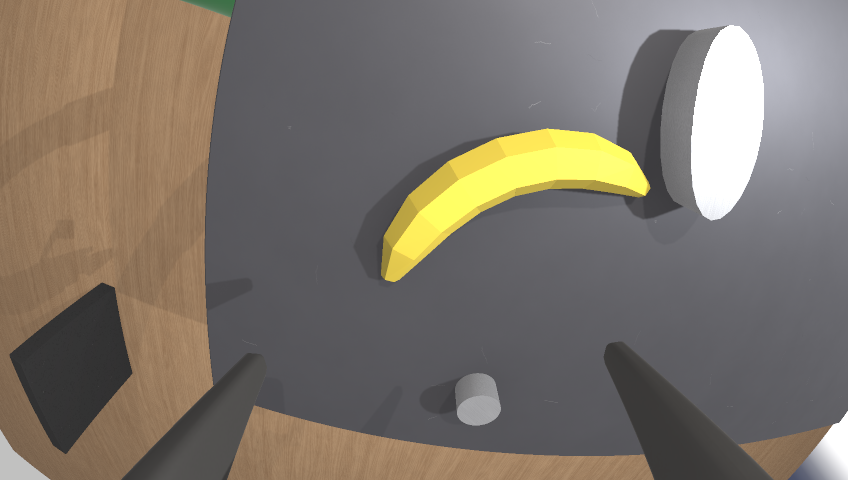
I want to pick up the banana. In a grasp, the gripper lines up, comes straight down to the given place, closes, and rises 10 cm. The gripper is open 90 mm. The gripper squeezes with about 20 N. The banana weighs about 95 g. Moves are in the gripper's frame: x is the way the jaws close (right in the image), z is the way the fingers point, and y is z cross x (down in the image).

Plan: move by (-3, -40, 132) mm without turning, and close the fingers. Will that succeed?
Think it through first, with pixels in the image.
Open fingertips: (339, 147) and (504, 141)
Their height above the table: 6 mm
Way in: a finger hits the banana at (520, 153).
Answer: No.

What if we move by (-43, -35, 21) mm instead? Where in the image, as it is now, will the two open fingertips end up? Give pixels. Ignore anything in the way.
(152, 220) and (437, 204)

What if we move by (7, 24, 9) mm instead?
(315, 404) and (598, 391)

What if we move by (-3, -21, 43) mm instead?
(291, 233) and (556, 224)

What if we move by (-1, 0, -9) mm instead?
(250, 384) and (616, 374)
